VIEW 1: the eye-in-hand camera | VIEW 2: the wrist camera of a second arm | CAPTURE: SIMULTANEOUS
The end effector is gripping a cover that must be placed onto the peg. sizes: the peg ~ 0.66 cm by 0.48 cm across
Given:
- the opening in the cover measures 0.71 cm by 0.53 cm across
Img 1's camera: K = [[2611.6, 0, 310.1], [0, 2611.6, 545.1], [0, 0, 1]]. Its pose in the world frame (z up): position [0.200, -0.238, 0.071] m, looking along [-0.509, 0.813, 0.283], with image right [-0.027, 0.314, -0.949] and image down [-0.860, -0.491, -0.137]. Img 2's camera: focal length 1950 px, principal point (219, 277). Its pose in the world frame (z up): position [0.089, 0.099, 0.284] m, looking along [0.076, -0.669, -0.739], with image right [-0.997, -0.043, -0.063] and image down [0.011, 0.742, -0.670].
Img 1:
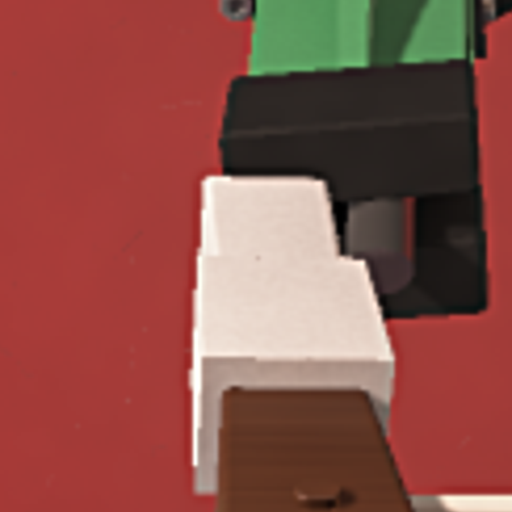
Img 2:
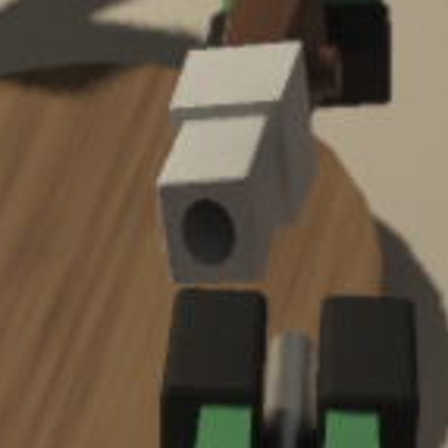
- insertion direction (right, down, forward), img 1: [0.04, -0.51, 0.86]
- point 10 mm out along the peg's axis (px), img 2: (294, 303)
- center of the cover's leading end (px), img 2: (208, 232)
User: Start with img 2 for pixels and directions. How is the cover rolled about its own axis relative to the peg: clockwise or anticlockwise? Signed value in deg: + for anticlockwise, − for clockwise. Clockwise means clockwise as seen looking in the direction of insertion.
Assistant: -10
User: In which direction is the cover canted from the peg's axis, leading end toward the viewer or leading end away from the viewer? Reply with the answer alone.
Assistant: toward
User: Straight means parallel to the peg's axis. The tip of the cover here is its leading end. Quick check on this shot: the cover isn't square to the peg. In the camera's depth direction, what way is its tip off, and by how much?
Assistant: Toward the camera, 7°
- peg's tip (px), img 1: (378, 271)
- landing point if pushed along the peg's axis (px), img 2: (204, 268)
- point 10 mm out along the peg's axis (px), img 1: (377, 317)
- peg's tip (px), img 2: (291, 358)
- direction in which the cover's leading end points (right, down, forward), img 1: [-0.09, -0.57, 0.82]
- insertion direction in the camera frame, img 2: [-0.06, 0.53, -0.85]
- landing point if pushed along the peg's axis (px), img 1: (266, 194)
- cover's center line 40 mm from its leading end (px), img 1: (299, 463)
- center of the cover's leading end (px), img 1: (262, 222)
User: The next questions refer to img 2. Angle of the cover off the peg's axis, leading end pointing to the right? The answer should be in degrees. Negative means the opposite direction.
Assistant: -5
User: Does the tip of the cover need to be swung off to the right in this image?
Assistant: Yes.
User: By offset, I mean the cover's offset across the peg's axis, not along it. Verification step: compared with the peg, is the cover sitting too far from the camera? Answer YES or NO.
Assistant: NO
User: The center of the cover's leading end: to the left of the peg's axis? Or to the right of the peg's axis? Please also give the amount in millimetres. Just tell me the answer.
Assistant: left, 9.1 mm
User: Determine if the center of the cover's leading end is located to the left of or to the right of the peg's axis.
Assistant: left
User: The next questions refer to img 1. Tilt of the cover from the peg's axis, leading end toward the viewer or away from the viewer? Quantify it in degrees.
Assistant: toward, 4°
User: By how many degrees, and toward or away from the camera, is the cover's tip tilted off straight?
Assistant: 4 degrees, toward the camera.
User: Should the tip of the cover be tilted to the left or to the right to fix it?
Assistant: The tip should be tilted to the right.
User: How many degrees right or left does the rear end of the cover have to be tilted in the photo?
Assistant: 7° left.
